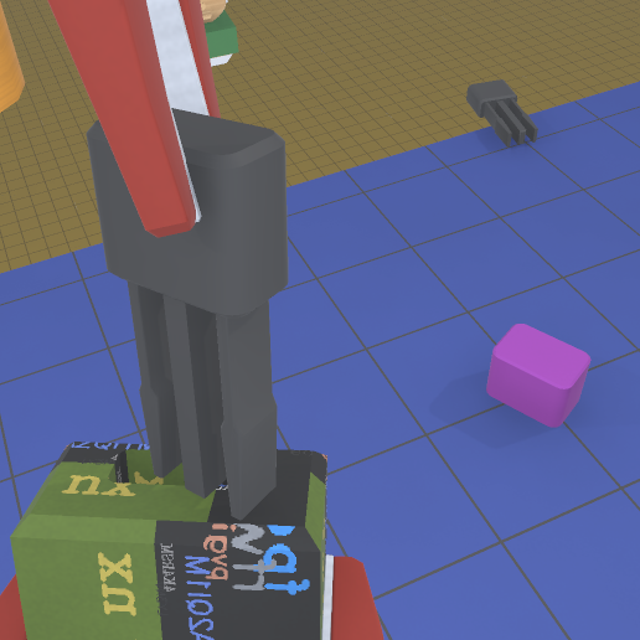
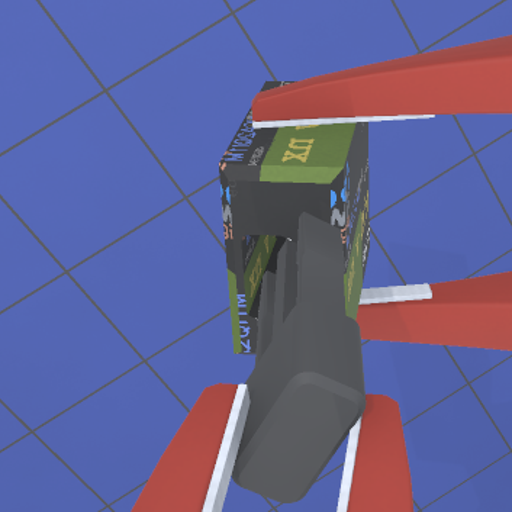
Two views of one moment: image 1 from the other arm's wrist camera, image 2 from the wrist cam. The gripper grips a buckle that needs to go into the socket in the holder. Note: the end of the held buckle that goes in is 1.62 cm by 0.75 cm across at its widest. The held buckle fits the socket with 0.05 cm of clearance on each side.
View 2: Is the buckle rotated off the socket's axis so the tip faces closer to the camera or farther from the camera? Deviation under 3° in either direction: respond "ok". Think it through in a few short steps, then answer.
If it were straight, the buckle would be seen about 32° from end-on
It's seen about 30° from end-on
Its tail end leans 32 - 30 = 2° closer to the camera, so its tip points farther from the camera
So: ok
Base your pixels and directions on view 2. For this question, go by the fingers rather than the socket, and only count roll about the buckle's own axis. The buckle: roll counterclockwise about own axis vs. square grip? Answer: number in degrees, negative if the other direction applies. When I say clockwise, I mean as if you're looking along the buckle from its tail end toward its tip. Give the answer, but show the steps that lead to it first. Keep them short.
Across its tip, its midline runs from (282, 244) to (320, 262)
Square in the fingers, that would run from (279, 254) to (323, 252)
So it's rolled about 31° clockwise
So: -31
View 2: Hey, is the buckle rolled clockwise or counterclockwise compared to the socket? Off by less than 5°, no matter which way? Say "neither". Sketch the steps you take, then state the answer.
Across its tip, its midline runs from (282, 244) to (320, 262)
Matched to the socket, that would run from (279, 254) to (323, 252)
So it's rolled about 31° clockwise
So: Clockwise
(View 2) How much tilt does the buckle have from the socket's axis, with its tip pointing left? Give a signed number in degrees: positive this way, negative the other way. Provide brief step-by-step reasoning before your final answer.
Tip at (301, 253)
30 mm back along its center line: (299, 362)
If it were straight, that would be at (267, 361)
The difference has a component of 30.2 px right
At about 7.04 px/mm, that's 30.2 / 7.04 = 4.3 mm
Its tail end leans asin(4.3 / 30) = 8° that way, so its tip points left
So: 8
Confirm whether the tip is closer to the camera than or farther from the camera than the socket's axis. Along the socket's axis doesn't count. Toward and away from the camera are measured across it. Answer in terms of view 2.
Closer
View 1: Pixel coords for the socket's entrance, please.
(174, 467)
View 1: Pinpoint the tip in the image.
(214, 479)
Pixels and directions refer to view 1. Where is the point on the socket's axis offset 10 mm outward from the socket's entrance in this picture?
(169, 404)
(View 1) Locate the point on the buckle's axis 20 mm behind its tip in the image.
(202, 351)
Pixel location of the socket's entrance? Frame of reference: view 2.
(267, 277)
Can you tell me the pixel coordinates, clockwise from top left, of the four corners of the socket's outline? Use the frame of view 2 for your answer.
(240, 234), (288, 236), (292, 319), (246, 317)
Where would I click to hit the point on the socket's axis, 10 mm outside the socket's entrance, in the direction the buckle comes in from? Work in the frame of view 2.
(255, 309)
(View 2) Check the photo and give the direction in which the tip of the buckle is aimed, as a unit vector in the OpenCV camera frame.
[-0.06, -0.38, 0.92]
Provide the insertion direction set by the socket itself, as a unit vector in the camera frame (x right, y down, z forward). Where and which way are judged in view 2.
[0.09, -0.38, 0.92]
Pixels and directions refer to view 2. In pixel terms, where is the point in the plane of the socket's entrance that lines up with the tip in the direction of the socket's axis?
(304, 244)
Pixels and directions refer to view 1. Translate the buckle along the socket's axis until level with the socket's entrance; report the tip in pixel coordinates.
(215, 499)
